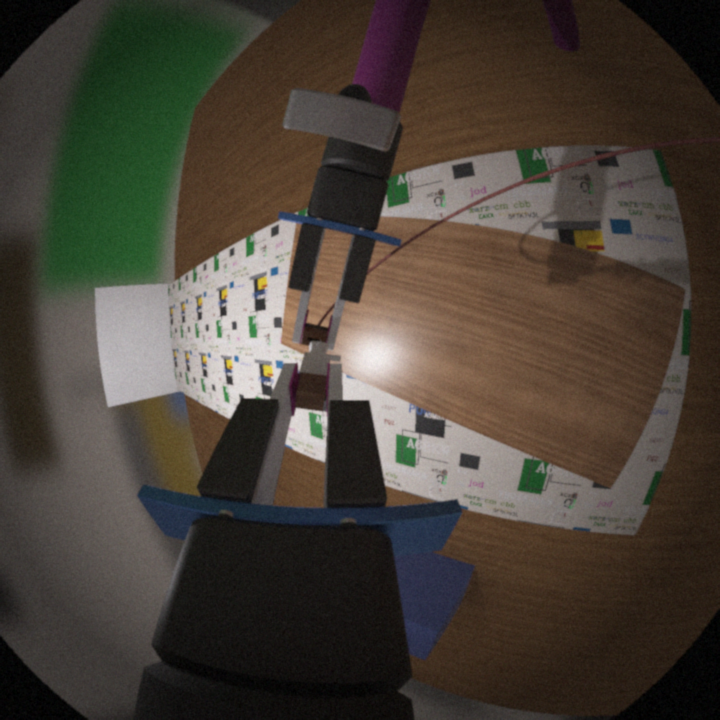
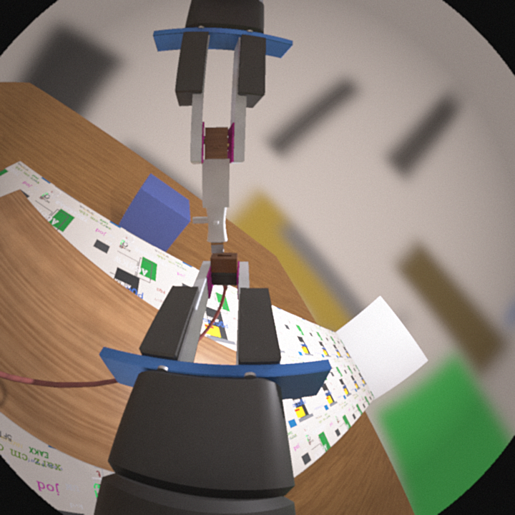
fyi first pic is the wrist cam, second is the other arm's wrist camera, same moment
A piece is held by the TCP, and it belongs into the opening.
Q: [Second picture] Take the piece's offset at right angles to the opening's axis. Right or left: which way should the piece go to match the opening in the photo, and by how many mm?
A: Right, 5.0 mm
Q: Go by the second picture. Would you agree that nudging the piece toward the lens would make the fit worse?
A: No
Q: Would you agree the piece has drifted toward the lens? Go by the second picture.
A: No
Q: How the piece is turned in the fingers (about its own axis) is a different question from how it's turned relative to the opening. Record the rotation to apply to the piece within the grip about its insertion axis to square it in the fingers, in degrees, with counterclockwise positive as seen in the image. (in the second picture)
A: +8°
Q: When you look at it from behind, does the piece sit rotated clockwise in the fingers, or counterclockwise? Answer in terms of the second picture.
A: clockwise
